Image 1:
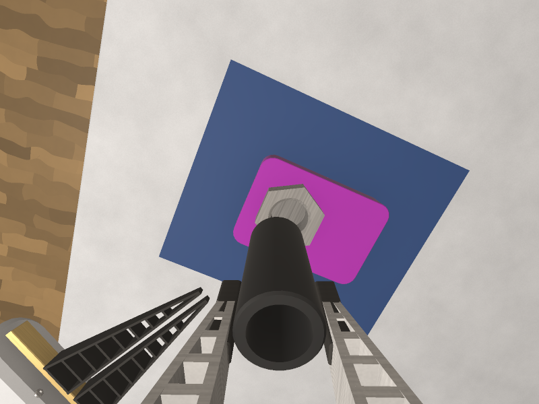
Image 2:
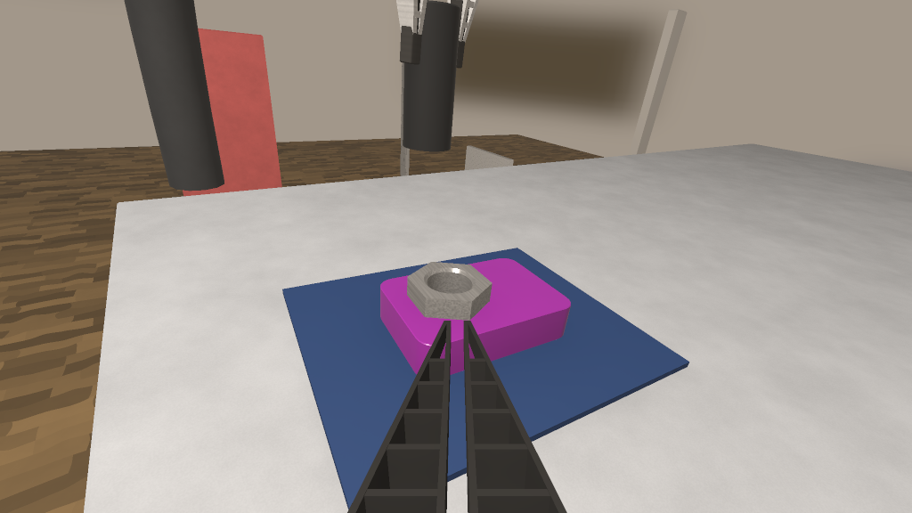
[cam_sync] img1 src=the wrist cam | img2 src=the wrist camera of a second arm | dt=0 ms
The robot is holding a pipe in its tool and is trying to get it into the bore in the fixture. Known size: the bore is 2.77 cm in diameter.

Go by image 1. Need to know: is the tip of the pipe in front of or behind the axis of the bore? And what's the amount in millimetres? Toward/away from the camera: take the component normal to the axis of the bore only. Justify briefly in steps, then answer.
Image 1: leading end at (276, 242), bore at (289, 218)
Image 2: leading end at (426, 146), bore at (450, 279)
Let g be the gap along the axis, d the offset away from image 1's camera, and s the offset to the right in image 1
s ≈ -8.8 mm
In image 1 it looks 9.5 mm out along the axis: 0.32 g + 0.95 d + 0.06 s = 9.5
In image 2 it looks 67.2 mm out along the axis: 0.87 g - 0.24 d + 0.43 s = 67.2
Solving: g = 77.3 mm, d = -15.5 mm
=> In front, 15.5 mm
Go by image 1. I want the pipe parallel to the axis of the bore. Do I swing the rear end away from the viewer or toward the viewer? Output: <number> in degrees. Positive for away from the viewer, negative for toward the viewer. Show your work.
Leading end at (276, 242)
50 mm back along its center line: (278, 307)
If it were straight, that would be at (278, 307)
The difference has a component of 0.0 px toward the viewer
At about 2.95 px/mm, that's 0.0 / 2.95 = 0.0 mm
Its rear end leans asin(0.0 / 50) = 0° that way
=> 0
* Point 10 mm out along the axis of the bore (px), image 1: (290, 223)
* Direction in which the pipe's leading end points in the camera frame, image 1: [0.01, -0.26, 0.97]
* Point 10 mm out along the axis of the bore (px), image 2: (451, 265)
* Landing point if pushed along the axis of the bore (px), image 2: (420, 277)
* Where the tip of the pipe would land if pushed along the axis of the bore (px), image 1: (275, 200)
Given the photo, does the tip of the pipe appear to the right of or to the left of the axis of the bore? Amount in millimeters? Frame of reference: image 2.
Left, 17.6 mm
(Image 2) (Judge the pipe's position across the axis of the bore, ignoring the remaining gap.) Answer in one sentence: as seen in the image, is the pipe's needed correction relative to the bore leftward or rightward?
Its needed correction is rightward.
